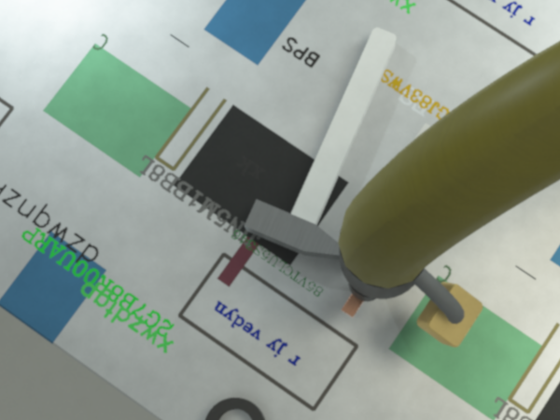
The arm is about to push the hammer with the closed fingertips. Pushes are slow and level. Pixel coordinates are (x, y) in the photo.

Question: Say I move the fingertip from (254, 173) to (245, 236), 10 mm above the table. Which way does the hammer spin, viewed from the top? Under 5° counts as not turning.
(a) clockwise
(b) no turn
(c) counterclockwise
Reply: c
